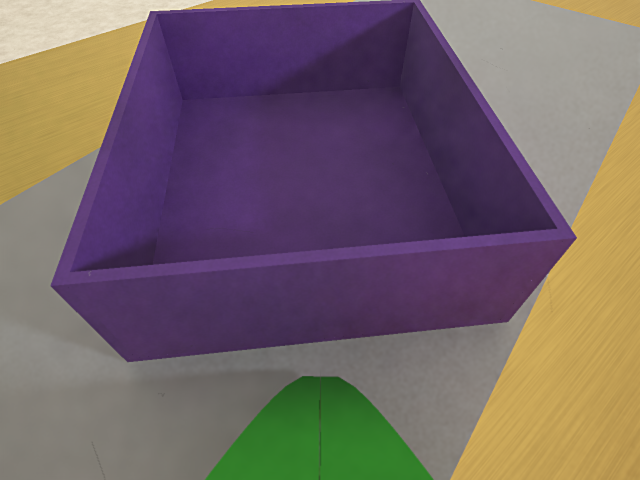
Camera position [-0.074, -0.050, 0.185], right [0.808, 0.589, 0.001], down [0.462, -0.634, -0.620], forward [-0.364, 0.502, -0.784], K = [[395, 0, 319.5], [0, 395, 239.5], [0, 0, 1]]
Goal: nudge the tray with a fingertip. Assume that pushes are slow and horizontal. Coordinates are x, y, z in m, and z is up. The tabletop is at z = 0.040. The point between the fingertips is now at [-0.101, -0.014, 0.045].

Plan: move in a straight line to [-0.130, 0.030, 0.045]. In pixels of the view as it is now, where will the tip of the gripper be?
[324, 263]

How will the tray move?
It slides along with almost no turn.
